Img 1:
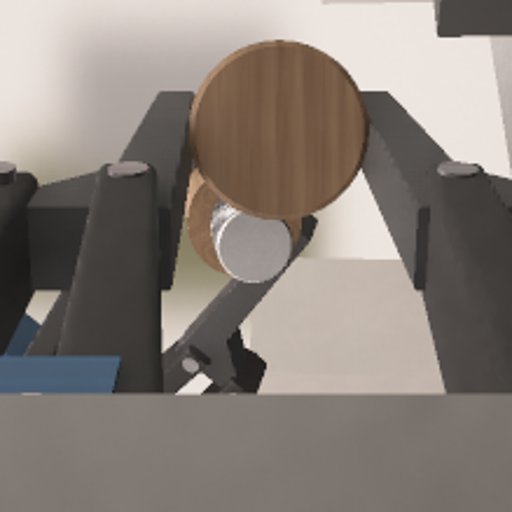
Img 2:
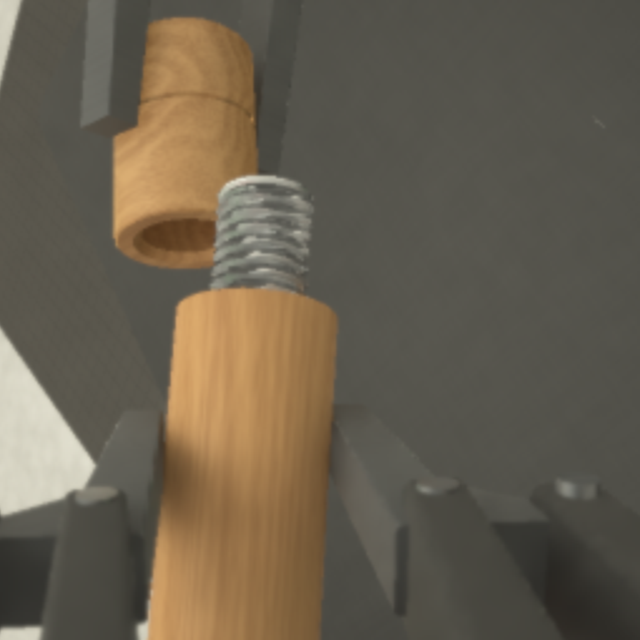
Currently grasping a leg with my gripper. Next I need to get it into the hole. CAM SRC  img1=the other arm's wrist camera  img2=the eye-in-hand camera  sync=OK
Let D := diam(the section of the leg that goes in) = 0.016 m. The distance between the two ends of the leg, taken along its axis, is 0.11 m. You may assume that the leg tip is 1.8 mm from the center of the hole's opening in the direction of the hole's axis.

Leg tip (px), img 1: (255, 245)
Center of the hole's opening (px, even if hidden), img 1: (269, 118)
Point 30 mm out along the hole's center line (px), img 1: (264, 111)
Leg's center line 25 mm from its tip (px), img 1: (243, 216)
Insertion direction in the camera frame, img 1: [0.00, 0.02, -1.00]
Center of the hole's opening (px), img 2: (187, 242)
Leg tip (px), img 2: (265, 196)
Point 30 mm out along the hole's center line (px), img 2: (192, 396)
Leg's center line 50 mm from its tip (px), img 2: (243, 496)
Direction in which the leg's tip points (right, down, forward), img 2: [0.08, -0.98, 0.21]
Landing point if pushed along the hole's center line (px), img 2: (265, 186)
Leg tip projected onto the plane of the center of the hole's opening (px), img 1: (255, 247)

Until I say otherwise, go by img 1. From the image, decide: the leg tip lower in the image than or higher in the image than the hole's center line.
Lower

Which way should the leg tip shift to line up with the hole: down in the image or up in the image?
Up

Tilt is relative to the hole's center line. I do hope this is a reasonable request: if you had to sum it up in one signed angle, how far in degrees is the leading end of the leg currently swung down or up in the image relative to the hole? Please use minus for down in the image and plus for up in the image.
-4°

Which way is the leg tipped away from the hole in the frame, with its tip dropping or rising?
dropping

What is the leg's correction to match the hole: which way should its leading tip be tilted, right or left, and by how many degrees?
Left, 5 degrees

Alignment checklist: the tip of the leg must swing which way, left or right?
left

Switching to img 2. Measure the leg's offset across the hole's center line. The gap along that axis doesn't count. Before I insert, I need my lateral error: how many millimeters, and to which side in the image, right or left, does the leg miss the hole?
14.0 mm, right

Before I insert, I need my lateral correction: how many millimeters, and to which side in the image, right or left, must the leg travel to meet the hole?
14.0 mm, left

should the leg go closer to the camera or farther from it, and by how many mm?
farther from the camera, 21.6 mm

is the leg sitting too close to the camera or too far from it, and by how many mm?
too close to the camera, 21.6 mm
